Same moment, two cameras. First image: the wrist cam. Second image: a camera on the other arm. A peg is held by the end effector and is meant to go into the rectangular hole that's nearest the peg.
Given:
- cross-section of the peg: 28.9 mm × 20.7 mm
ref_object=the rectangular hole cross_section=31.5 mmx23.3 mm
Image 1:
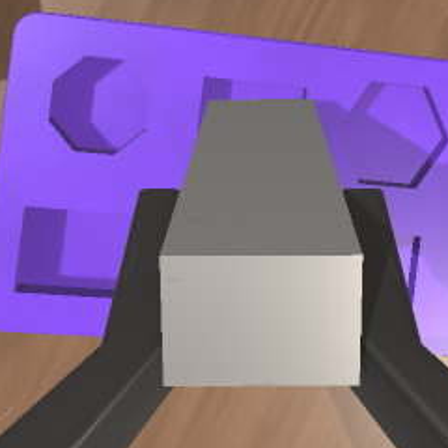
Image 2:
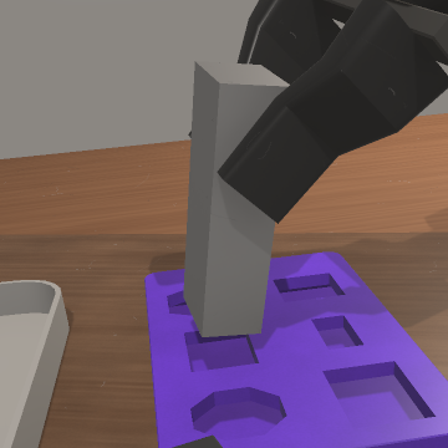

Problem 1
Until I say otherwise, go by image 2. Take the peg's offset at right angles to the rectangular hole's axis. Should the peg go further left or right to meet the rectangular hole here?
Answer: left
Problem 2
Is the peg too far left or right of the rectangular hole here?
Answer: right
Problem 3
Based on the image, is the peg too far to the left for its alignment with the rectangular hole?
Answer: No
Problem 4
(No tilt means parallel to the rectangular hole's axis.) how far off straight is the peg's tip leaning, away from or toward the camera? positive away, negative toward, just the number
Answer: +5°
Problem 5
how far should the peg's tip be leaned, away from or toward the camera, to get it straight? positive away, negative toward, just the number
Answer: -5°
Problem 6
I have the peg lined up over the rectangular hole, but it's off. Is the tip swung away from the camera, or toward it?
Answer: Away from the camera.
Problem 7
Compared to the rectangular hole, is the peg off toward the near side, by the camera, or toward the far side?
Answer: Toward the far side, 1.7 mm.
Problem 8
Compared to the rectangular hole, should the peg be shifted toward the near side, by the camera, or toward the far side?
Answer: Toward the near side, 1.7 mm.
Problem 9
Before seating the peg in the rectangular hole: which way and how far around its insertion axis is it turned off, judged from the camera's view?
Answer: counterclockwise 8°
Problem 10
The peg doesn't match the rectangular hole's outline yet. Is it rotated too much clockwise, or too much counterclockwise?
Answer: It's rotated too much counterclockwise.
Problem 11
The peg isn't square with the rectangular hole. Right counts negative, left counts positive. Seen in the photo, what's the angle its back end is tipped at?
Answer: -9°
